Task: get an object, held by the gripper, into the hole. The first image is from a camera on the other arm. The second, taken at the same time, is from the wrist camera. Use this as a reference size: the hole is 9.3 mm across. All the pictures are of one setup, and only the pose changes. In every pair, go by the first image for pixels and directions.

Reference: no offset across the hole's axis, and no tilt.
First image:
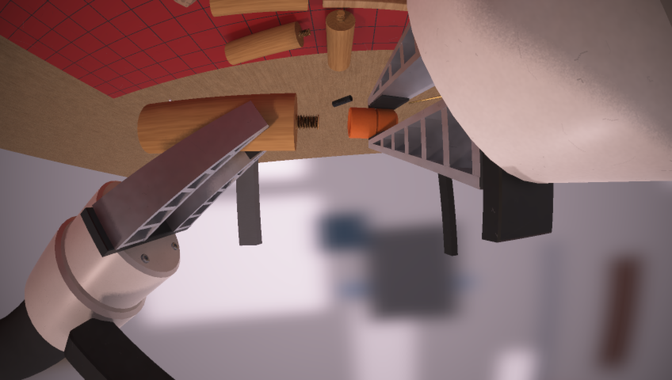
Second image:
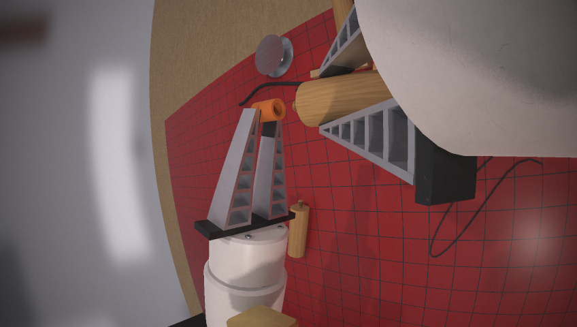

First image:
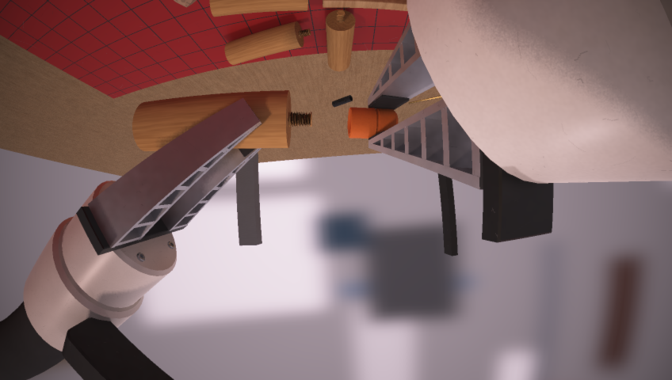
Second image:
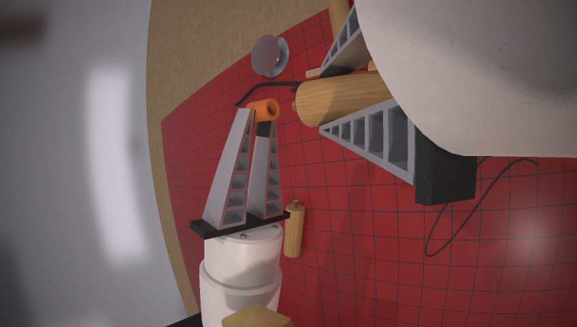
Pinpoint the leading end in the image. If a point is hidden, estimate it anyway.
(311, 119)
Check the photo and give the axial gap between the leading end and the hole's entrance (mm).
19.1

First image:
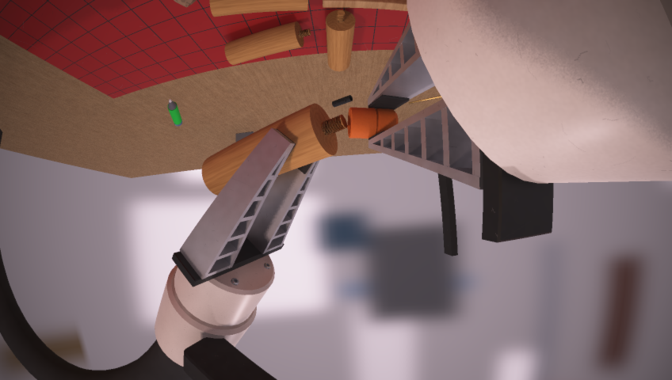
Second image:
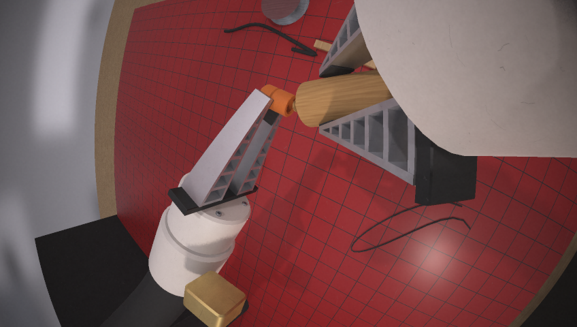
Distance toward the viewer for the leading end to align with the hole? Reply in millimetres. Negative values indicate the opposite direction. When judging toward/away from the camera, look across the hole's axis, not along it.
1.6
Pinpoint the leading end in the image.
(344, 121)
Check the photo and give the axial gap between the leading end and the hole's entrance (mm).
2.5

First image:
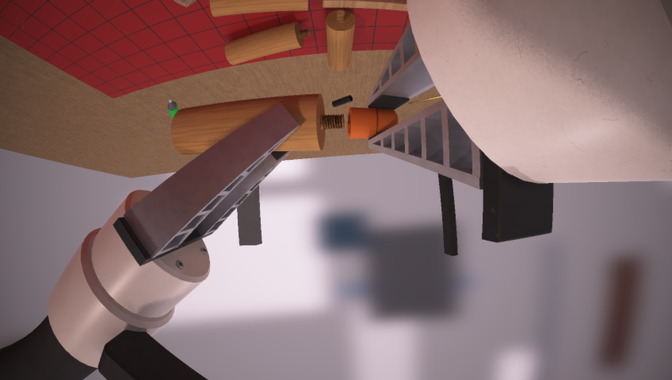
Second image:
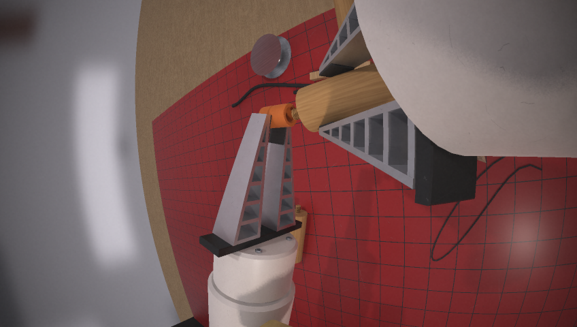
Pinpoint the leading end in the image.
(343, 121)
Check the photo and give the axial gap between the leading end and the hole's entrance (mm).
2.8

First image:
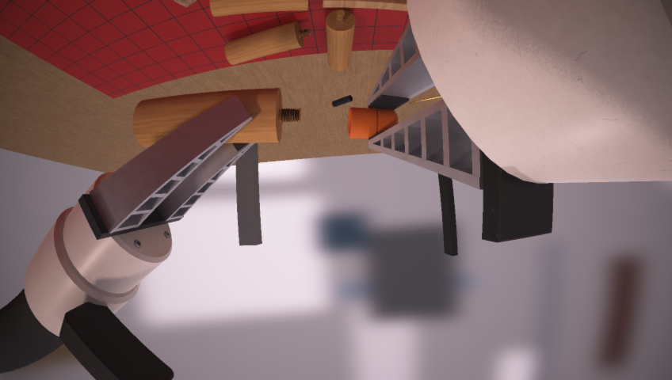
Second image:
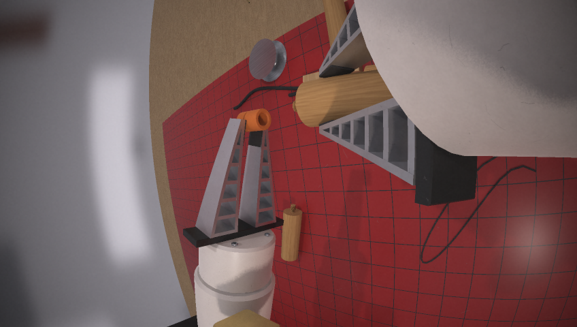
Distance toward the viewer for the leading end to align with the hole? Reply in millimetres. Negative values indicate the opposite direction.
8.4
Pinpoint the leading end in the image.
(300, 115)
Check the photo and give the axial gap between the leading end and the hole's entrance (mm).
24.9
